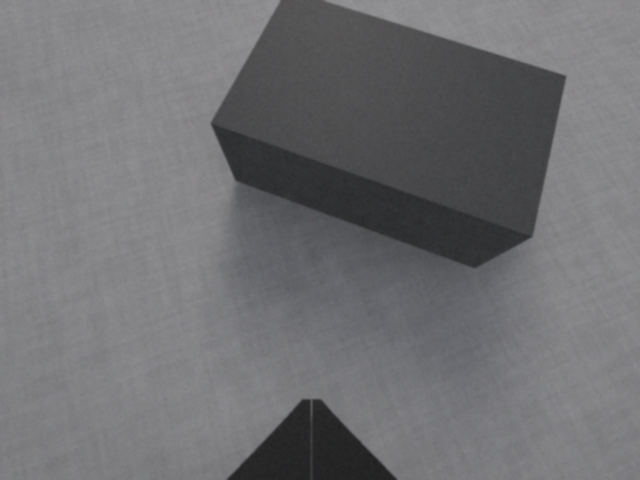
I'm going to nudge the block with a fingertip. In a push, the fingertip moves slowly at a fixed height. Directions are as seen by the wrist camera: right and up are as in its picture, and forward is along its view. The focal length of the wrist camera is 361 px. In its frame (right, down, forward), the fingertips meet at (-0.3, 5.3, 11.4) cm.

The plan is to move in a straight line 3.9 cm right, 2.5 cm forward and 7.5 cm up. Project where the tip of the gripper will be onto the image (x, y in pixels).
(414, 182)

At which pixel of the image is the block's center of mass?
(383, 133)

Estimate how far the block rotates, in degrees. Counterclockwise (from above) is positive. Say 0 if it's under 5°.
21

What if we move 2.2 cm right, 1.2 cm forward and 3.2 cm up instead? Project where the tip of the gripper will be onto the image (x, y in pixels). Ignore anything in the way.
(375, 297)
